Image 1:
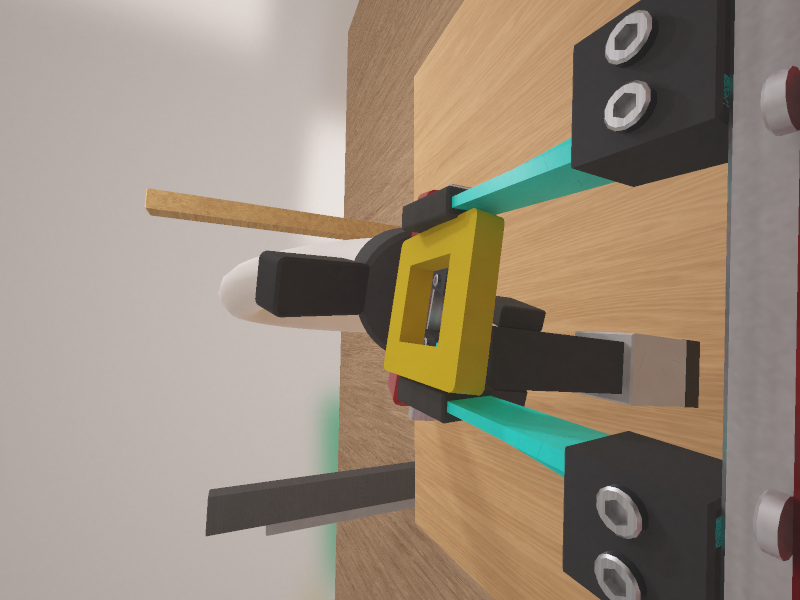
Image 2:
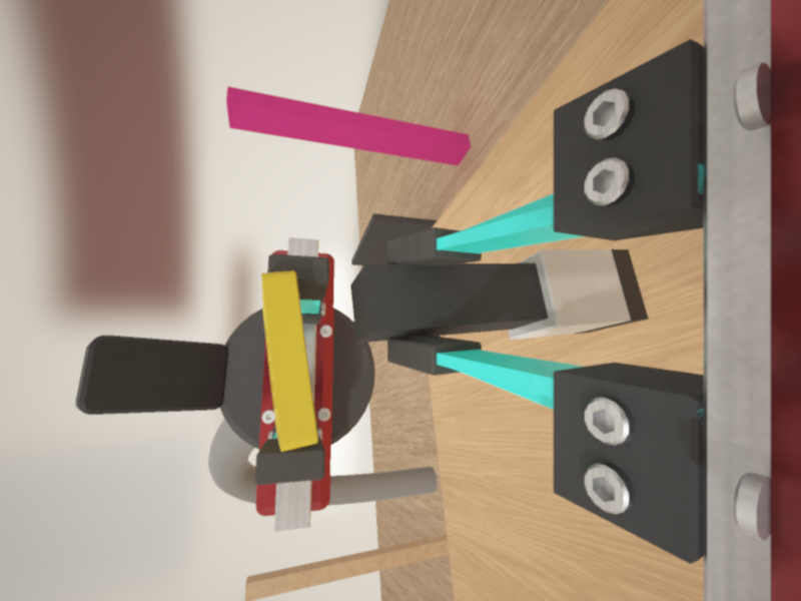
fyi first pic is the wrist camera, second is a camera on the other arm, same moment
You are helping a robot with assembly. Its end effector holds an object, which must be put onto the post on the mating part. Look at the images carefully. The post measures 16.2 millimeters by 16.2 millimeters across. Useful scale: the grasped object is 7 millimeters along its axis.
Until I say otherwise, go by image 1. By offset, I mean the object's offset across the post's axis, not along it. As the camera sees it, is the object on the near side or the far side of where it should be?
the near side

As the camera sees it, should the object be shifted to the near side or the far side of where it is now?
the far side

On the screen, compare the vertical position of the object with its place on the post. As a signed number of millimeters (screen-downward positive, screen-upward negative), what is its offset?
-11.6 mm

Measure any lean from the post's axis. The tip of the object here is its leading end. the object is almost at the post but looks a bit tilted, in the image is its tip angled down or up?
its tip is angled down.

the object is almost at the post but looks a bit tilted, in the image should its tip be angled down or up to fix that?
its tip should be angled up.

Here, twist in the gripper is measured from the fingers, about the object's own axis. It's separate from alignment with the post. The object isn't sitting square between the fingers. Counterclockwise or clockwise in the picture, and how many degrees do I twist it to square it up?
Clockwise, 3°
